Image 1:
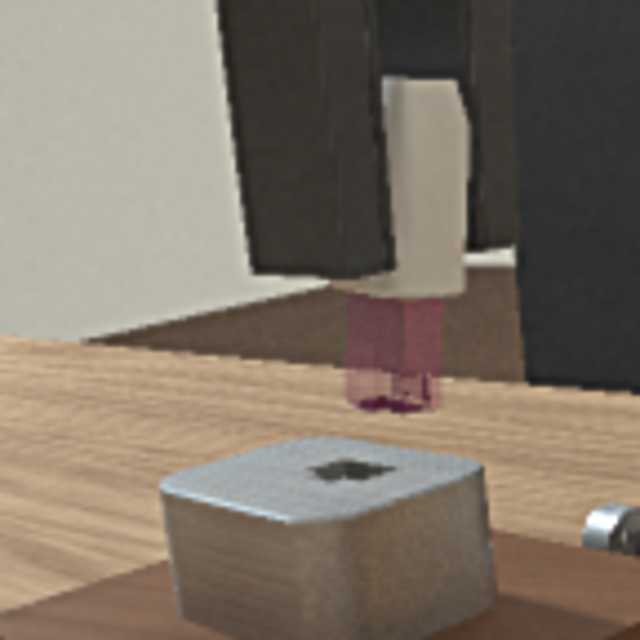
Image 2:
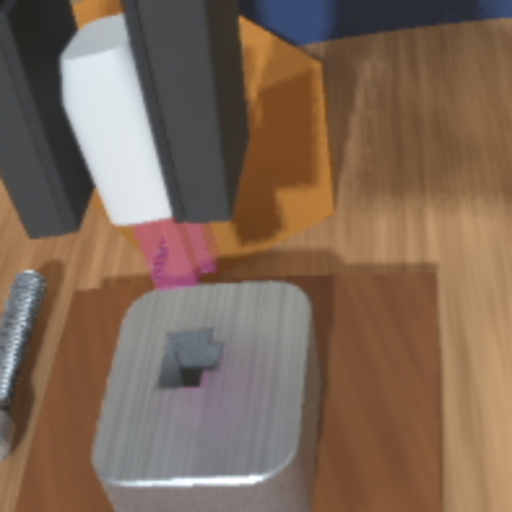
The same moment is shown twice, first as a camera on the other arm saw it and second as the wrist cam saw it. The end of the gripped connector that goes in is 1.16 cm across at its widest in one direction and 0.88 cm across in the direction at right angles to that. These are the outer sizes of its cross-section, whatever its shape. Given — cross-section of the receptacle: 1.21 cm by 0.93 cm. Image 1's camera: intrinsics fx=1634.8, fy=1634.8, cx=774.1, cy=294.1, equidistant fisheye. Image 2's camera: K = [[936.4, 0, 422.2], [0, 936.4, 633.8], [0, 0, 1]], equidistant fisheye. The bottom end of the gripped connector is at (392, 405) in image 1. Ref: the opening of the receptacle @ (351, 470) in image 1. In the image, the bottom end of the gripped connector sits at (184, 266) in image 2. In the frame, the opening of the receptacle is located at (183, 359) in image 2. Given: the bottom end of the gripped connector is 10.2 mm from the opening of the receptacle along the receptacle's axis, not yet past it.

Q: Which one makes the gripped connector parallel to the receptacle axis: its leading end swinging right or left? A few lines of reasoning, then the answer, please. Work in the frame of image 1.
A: Leading end at (392, 405)
30 mm back along its center line: (398, 173)
If it were straight, that would be at (369, 174)
The difference has a component of 28.9 px right
At about 7.81 px/mm, that's 28.9 / 7.81 = 3.7 mm
Its top leans asin(3.7 / 30) = 7° that way, so its leading end points left
Final answer: right
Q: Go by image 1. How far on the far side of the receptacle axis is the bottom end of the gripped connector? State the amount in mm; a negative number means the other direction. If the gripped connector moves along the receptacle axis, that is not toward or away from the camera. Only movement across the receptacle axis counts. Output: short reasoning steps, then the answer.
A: Image 1: leading end at (392, 405), receptacle at (351, 470)
Image 2: leading end at (184, 266), receptacle at (183, 359)
Let g be the gap along the axis, d the offset away from image 1's camera, and s the offset to the right in image 1
s ≈ 6.4 mm
In image 1 it looks 7.7 mm out along the axis: 0.97 g + 0.24 d = 7.7
In image 2 it looks 4.3 mm across the axis (right is positive): -0.86 d - 0.51 s = 4.3
Solving: g = 10.1 mm, d = -8.8 mm
Final answer: -8.8
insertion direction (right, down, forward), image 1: [0.06, 0.99, 0.16]
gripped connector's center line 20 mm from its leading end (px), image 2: (147, 164)
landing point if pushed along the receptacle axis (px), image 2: (196, 310)
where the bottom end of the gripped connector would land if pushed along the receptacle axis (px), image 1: (401, 480)
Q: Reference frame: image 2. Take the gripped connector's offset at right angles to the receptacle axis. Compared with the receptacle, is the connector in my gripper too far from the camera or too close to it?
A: It's too far from the camera.
